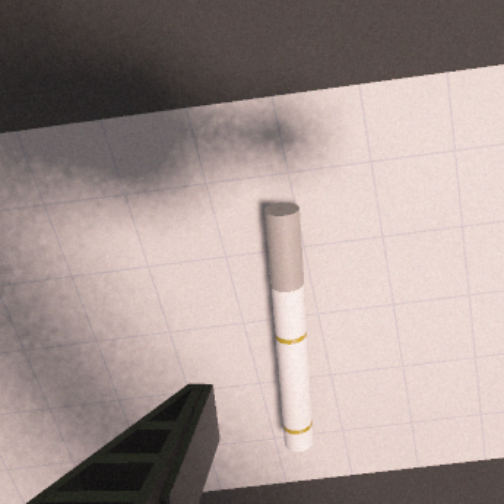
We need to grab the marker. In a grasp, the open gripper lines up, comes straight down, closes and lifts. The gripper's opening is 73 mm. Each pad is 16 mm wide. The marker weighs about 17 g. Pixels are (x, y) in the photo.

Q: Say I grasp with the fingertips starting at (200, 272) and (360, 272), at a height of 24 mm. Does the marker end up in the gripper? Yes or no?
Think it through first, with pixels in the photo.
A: Way in: clear.
Between the pads: nothing. They close 7 mm short of it.
Answer: No
